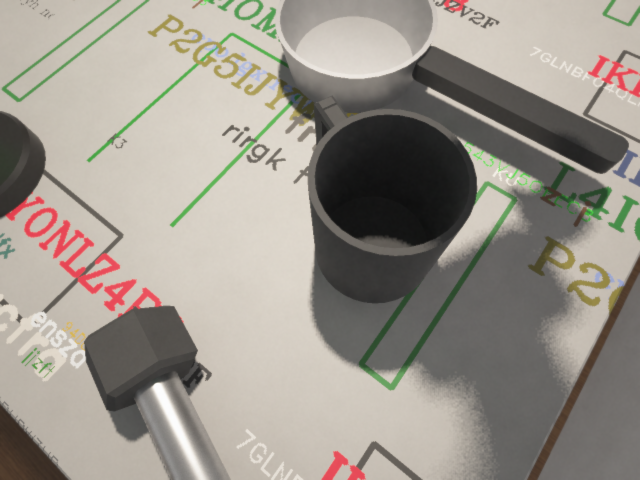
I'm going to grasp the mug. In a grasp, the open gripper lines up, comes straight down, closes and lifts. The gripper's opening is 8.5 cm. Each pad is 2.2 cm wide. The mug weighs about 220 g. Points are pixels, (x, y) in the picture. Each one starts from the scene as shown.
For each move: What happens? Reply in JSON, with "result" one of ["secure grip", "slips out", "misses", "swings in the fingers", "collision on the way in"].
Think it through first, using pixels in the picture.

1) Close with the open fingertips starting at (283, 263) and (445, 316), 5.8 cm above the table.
Way in: clear.
The fingers overlap it by 3.3 cm from their tips.
They meet a corner or a slope.
That's too steep for friction to hold.
Answer: {"result": "slips out"}

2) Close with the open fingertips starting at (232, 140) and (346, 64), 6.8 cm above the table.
Way in: clear.
Between the pads: nothing. They close 0.5 cm to the side of it.
Answer: {"result": "misses"}

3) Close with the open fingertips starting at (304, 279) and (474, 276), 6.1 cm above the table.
Way in: clear.
The fingers overlap it by 3.0 cm from their tips.
They meet a corner or a slope.
That's too steep for friction to hold.
Answer: {"result": "slips out"}

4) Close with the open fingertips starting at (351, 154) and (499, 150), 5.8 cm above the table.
Way in: a finger hits the mug at (348, 118).
Answer: {"result": "collision on the way in"}

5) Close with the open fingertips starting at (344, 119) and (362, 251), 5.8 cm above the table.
Way in: a finger hits the mug at (343, 230).
Answer: {"result": "collision on the way in"}
